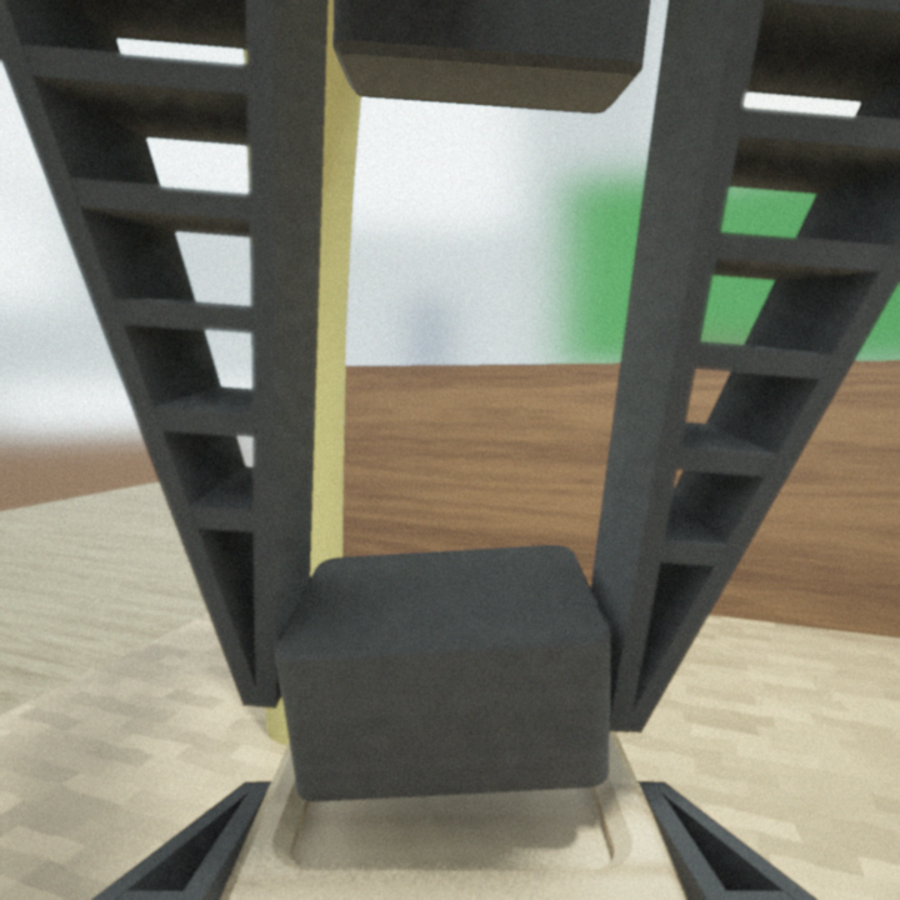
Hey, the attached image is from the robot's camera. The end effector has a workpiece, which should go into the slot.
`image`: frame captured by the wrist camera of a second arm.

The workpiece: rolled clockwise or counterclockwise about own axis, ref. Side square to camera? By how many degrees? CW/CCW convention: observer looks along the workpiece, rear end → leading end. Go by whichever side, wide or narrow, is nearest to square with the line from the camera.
2.9° clockwise
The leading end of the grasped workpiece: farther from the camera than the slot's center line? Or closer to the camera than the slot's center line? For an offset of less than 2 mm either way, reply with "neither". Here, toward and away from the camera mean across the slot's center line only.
farther
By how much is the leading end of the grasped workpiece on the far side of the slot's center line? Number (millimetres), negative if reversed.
3
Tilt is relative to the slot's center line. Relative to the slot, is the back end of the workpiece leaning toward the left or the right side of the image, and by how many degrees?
Toward the left side, 3.5 degrees
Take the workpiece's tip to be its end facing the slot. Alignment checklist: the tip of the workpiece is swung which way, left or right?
right
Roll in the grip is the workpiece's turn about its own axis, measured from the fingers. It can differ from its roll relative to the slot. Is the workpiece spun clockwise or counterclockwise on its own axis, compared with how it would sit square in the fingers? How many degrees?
0.5° counterclockwise
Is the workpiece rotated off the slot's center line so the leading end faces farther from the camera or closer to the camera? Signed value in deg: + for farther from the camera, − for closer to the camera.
6.4
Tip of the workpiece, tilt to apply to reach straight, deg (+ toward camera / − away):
6.4°
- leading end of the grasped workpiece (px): (452, 721)
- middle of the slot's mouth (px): (452, 776)
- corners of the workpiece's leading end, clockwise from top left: (336, 672), (569, 659), (610, 786), (296, 803)
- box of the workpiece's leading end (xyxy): [296, 659, 610, 803]
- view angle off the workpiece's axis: 51.1°
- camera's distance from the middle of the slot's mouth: 9.6 cm
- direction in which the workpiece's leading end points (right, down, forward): [0.06, 0.96, 0.26]
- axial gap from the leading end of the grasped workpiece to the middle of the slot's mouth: 7 mm
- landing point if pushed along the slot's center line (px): (452, 764)
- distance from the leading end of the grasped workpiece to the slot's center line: 3 mm
